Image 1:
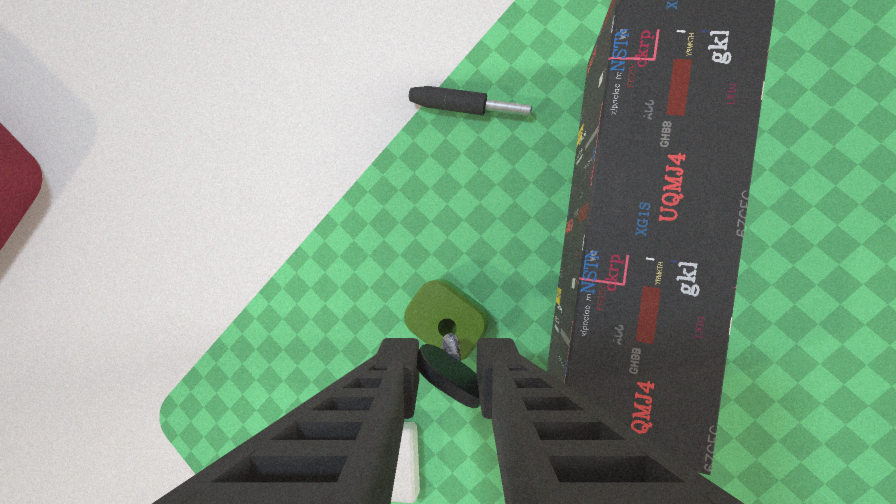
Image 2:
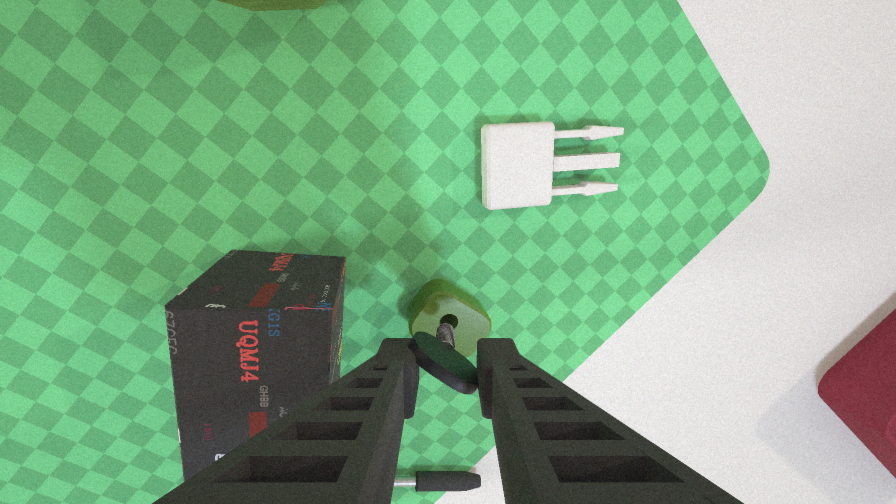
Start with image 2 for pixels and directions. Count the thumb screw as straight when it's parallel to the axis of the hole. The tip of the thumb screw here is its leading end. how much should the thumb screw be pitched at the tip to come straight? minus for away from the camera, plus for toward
+12.5°

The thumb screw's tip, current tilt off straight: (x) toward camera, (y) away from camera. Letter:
y

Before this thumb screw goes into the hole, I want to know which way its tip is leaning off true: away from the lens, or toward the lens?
Away from the lens

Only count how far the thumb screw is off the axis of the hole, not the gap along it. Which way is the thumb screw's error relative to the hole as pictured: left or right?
Left

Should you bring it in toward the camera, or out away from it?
Out away from it

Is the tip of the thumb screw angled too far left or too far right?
Too far right
